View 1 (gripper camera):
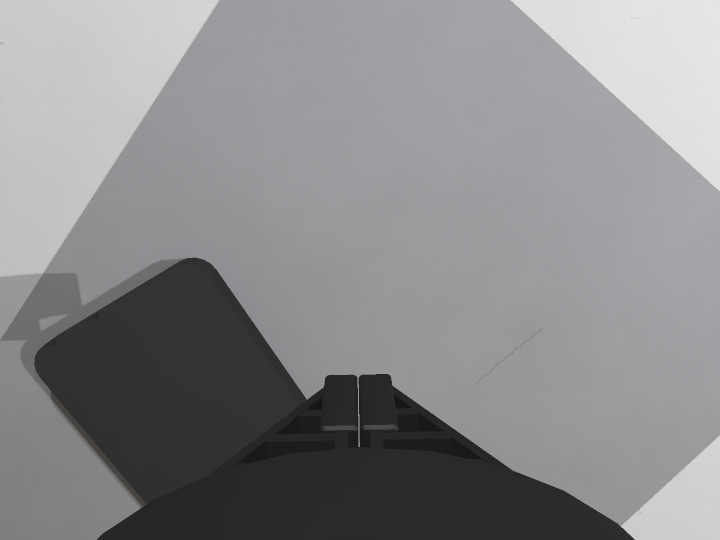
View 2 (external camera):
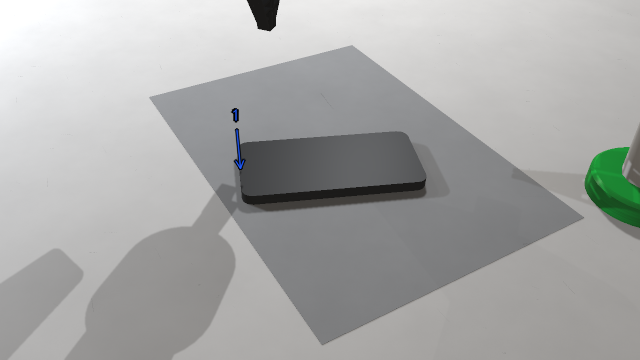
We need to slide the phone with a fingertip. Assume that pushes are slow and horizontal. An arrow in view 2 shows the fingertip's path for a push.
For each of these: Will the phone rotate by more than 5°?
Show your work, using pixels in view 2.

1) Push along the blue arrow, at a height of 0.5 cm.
Center of mass: [329, 165]
Path: [236, 129] to [240, 168]
Looking along the push, its line passes 7.8 cm right of the center of mass.
Pushing on the right turns it counterclockwise.
Answer: Yes
